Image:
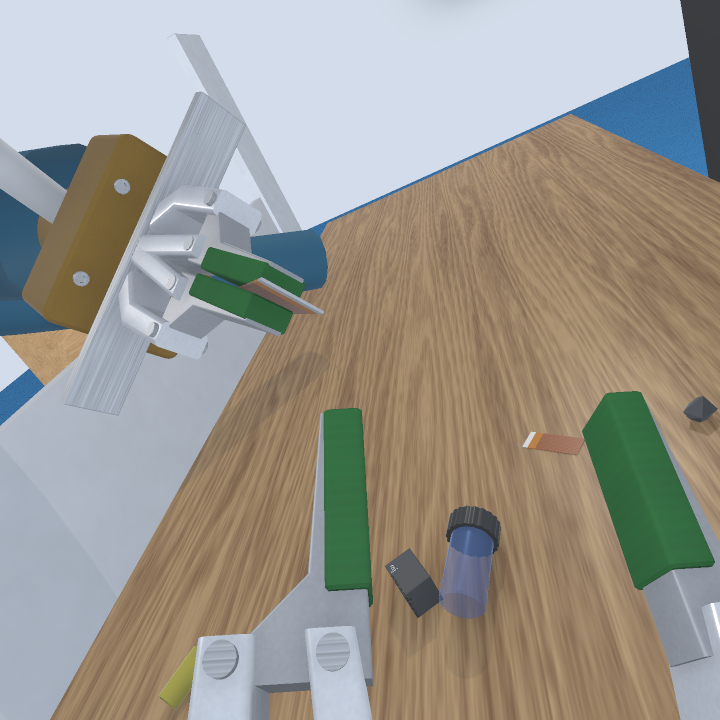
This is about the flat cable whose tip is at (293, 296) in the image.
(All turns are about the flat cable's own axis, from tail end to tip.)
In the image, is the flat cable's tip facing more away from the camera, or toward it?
Toward
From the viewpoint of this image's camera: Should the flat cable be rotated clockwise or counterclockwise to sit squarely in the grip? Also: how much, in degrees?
Counterclockwise, 4°
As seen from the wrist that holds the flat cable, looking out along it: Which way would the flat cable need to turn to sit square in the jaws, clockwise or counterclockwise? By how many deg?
Clockwise, 4°
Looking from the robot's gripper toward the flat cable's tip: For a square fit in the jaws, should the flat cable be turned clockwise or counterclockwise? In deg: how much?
Clockwise, 4°
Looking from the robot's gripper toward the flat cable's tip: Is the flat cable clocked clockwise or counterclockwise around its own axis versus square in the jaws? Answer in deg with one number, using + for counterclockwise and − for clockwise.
4
